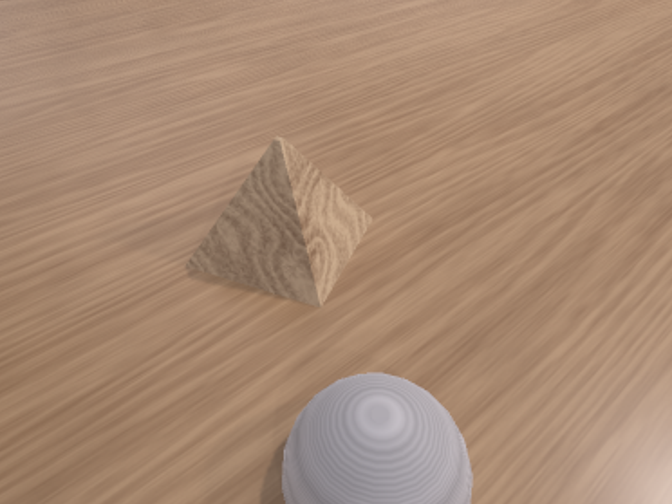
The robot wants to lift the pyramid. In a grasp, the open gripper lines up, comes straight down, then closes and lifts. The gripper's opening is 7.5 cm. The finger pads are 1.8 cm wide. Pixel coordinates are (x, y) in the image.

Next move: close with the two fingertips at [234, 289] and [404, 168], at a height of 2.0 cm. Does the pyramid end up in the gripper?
No
